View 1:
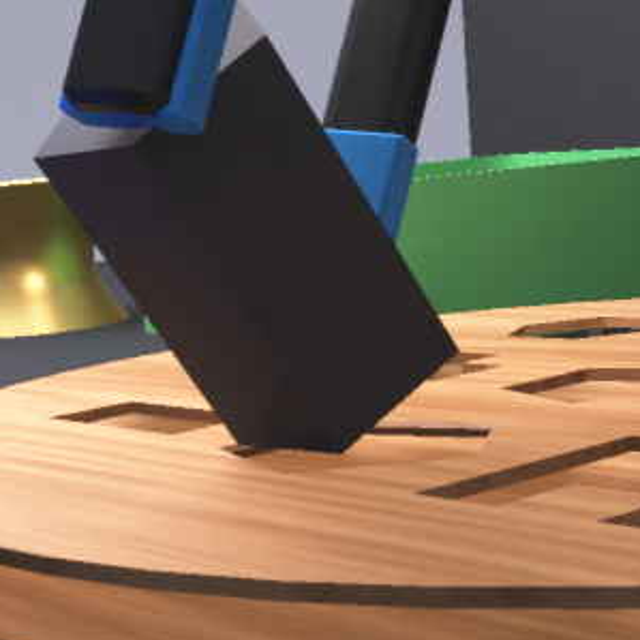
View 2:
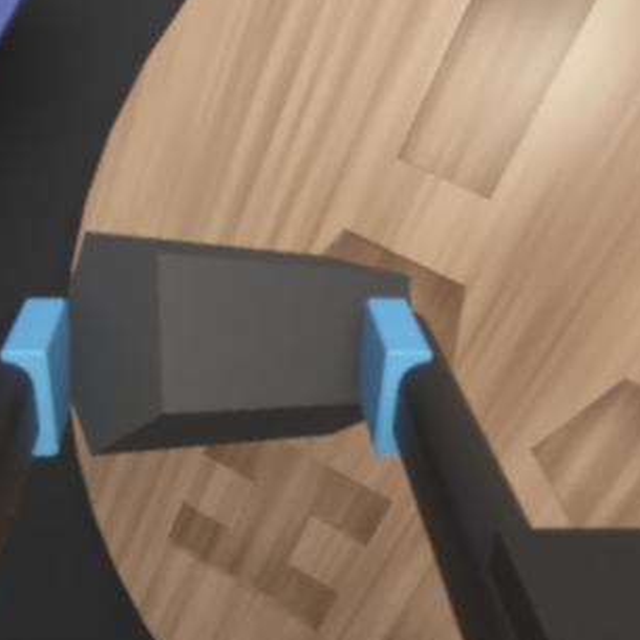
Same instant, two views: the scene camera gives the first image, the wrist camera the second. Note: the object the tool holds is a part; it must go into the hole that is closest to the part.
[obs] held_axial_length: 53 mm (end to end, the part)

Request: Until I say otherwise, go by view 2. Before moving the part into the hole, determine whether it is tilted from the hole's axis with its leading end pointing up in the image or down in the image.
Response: down
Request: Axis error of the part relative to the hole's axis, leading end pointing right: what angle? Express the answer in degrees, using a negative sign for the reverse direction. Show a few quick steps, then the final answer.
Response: Leading end at (349, 343)
50 mm back along its center line: (124, 340)
If it were straight, that would be at (263, 456)
The difference has a component of 165.3 px left
At about 6.31 px/mm, that's 165.3 / 6.31 = 26.2 mm
Its back end leans asin(26.2 / 50) = 32° that way, so its leading end points right
Answer: 32
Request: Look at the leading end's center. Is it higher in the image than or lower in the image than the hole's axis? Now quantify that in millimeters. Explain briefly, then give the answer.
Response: Leading end at (349, 343), hole at (364, 334)
Gap along the axis ≈ 10.0 mm
Pushed straight in, it lands at (361, 327)
Its miss has a component of 6.5 px up in the image
Scale that way ≈ 4.65 px/mm
Offset = 6.5 / 4.65 = 1.4 mm
Answer: higher, 1.4 mm
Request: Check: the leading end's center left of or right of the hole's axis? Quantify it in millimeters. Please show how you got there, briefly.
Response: Leading end at (349, 343), hole at (364, 334)
Gap along the axis ≈ 10.0 mm
Pushed straight in, it lands at (361, 327)
Its miss has a component of 4.4 px left
Scale that way ≈ 4.89 px/mm
Offset = 4.4 / 4.89 = 0.9 mm
Answer: left, 0.9 mm
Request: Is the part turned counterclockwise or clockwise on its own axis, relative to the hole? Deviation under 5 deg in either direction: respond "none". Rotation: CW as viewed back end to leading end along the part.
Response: counterclockwise
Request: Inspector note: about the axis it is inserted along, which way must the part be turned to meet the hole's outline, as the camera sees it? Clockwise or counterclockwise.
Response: clockwise
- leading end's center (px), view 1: (347, 376)
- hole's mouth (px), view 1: (363, 442)
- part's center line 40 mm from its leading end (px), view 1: (203, 158)
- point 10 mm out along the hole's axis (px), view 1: (358, 375)
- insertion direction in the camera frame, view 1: [0.09, 0.98, 0.17]
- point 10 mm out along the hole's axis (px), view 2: (353, 350)
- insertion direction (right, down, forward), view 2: [0.38, -0.32, 0.87]
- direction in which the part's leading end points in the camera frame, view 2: [0.80, 0.00, 0.60]
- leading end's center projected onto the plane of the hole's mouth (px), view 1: (352, 443)
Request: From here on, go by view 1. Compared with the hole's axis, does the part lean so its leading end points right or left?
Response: right
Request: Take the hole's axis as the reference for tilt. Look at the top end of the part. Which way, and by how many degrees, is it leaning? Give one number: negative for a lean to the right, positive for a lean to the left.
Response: +25°
